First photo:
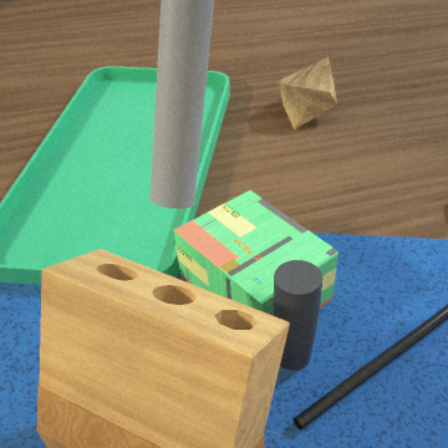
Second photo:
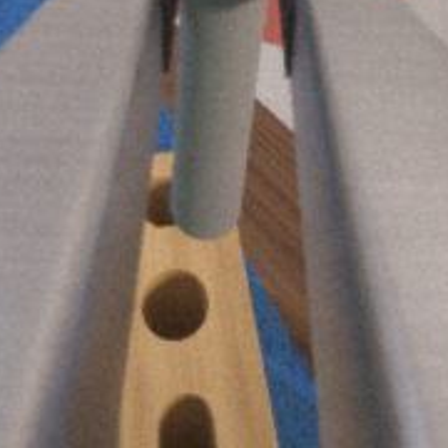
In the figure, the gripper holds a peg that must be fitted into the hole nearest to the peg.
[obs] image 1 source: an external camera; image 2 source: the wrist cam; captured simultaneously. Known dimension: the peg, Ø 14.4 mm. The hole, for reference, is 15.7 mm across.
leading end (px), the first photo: (172, 200)
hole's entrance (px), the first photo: (174, 294)
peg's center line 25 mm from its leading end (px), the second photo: (212, 123)
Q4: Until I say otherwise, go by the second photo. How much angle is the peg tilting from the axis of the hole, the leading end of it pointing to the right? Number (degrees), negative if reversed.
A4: -3
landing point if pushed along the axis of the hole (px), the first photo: (160, 299)
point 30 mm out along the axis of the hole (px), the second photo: (171, 222)
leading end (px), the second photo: (205, 206)
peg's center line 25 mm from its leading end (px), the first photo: (178, 122)
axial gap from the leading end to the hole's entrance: 36.2 mm
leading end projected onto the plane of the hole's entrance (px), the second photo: (205, 305)
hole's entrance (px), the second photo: (175, 303)
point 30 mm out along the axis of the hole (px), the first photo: (184, 216)
